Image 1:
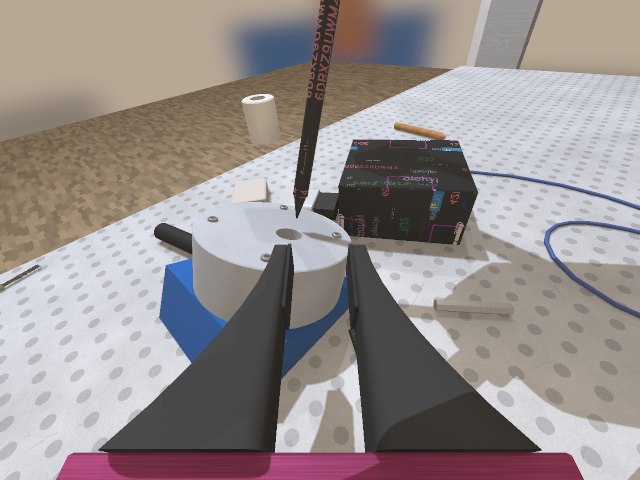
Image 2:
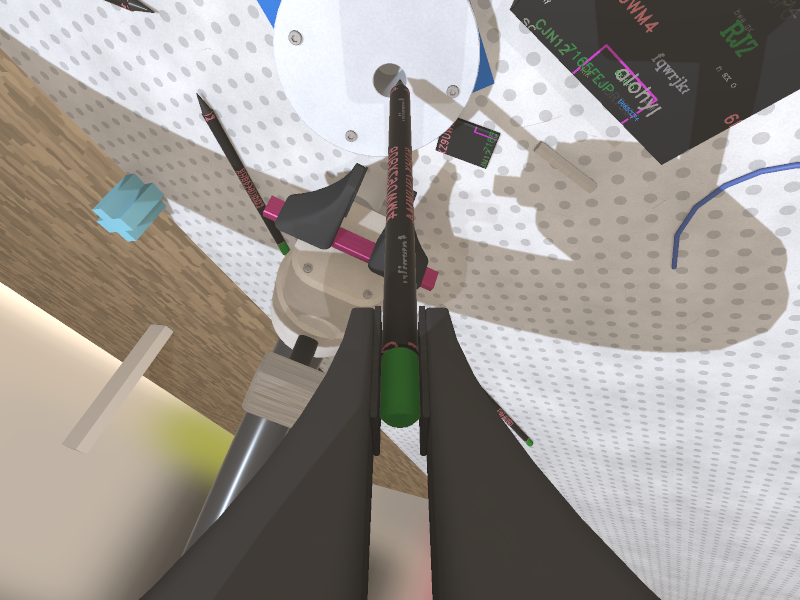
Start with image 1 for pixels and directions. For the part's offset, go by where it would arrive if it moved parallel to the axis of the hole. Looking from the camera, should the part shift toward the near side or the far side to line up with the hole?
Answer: Near side
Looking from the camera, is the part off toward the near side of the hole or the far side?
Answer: Far side
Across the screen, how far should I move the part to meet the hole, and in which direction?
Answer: 2 mm to the left
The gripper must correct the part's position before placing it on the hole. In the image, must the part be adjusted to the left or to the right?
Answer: To the left
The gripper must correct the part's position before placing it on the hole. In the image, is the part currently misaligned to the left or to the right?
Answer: To the right
